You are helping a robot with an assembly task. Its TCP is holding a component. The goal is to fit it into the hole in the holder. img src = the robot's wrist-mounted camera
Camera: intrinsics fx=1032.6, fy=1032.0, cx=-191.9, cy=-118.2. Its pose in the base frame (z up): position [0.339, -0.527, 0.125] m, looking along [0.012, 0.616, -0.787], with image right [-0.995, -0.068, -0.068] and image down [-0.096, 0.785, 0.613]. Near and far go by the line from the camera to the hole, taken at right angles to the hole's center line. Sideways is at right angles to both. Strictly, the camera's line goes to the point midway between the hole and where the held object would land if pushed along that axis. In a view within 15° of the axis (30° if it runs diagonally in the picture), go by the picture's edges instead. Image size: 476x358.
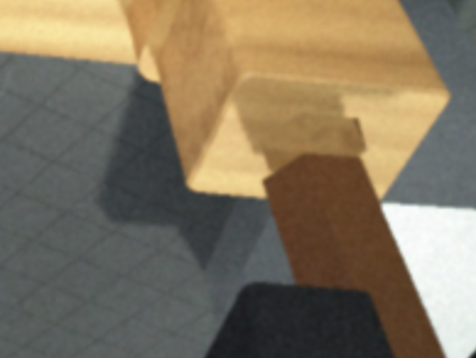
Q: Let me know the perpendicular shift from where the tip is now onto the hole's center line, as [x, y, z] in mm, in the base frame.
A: [-0.9, -0.5, 0.0]

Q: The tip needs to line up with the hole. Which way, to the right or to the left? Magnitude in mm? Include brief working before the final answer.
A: Tip at (316, 184), hole at (312, 145)
Gap along the axis ≈ 4.4 mm
Pushed straight in, it lands at (302, 148)
Its miss has a component of 10.6 px to the left
Scale that way ≈ 10.56 px/mm
Offset = 10.6 / 10.56 = 1.0 mm
Answer: 1.0 mm right

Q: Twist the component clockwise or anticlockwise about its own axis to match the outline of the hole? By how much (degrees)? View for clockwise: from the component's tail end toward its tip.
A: 2° clockwise

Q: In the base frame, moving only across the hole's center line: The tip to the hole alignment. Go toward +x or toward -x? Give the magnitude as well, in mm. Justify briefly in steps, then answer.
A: Move to the right ≈ 1.0 mm, along [-0.85, -0.53, 0.00]
Move away from the viewer ≈ 0.0 mm, along [-0.53, 0.85, 0.00]
x: 1.0 × -0.85 + 0.0 × -0.53 = -0.8 mm
Answer: 0.8 mm -x

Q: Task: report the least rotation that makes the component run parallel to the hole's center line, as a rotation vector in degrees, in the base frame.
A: [0, 0, 0]

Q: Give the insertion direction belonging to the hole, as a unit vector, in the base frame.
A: [0.00, 0.00, -1.00]

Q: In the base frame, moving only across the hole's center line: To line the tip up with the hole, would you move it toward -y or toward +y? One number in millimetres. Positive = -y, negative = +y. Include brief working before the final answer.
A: Move to the right ≈ 1.0 mm, along [-0.85, -0.53, 0.00]
Move away from the viewer ≈ 0.0 mm, along [-0.53, 0.85, 0.00]
y: 1.0 × -0.53 + 0.0 × 0.85 = -0.5 mm
Answer: 0.5

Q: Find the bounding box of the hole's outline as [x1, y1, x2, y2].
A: [260, 113, 366, 176]

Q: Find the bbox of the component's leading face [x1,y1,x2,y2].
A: [262, 153, 370, 213]

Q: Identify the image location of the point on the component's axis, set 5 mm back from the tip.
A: (333, 229)

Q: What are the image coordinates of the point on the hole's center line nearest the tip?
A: (327, 182)

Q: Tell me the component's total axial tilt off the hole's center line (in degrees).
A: 0
